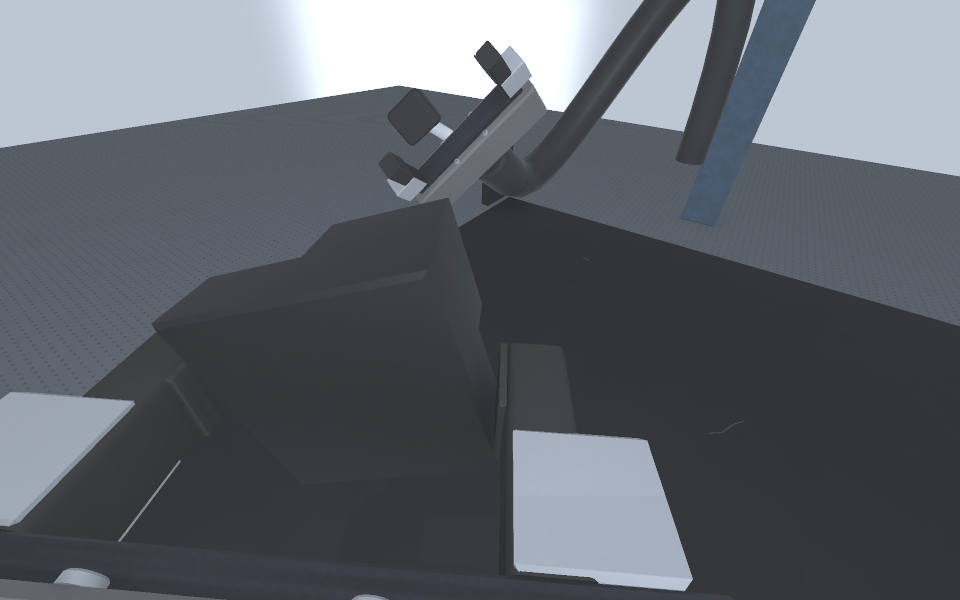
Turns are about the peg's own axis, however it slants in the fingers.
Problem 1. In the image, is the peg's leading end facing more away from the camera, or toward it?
Away
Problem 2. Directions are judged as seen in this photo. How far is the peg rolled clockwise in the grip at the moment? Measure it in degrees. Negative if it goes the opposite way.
-17
